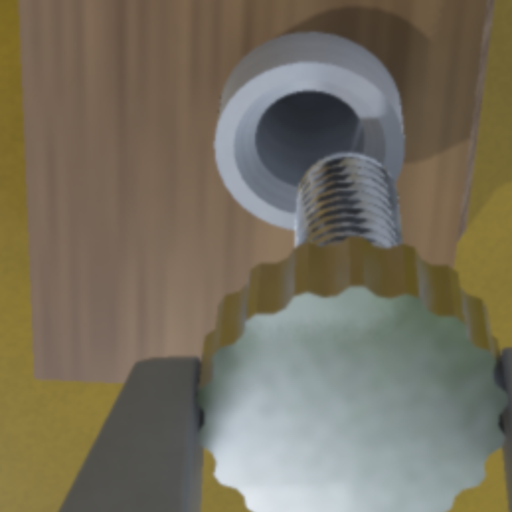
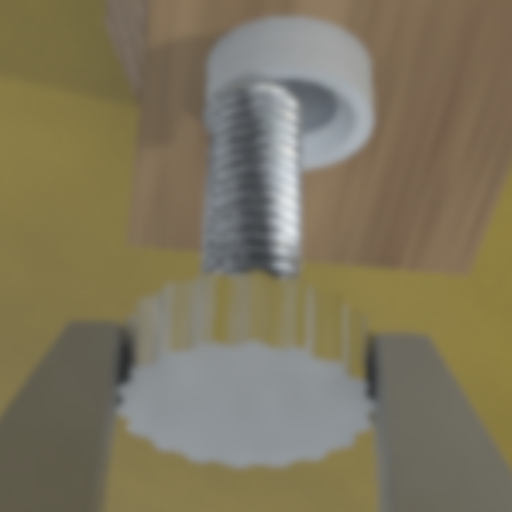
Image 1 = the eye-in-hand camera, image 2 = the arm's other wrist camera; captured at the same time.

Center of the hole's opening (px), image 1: x=309, y=149
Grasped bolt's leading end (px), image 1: x=347, y=194
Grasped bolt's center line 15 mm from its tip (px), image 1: x=349, y=300
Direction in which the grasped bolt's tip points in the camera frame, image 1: [-0.04, -0.49, 0.87]
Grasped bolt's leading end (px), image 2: x=256, y=109
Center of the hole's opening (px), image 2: x=288, y=120
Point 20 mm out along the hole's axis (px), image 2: x=284, y=319
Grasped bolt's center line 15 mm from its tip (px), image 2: x=251, y=257
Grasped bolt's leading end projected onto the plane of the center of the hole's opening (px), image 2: x=257, y=96
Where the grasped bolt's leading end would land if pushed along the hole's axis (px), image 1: x=347, y=185
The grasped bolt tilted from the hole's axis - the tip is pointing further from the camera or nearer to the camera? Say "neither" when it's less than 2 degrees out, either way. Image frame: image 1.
neither
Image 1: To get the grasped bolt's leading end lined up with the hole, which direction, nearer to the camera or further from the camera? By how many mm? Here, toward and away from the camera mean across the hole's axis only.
Nearer, 3 mm
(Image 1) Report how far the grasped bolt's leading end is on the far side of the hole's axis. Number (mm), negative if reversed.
3
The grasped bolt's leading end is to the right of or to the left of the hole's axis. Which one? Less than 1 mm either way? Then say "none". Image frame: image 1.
Right
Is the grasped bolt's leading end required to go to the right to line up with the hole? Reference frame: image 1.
No
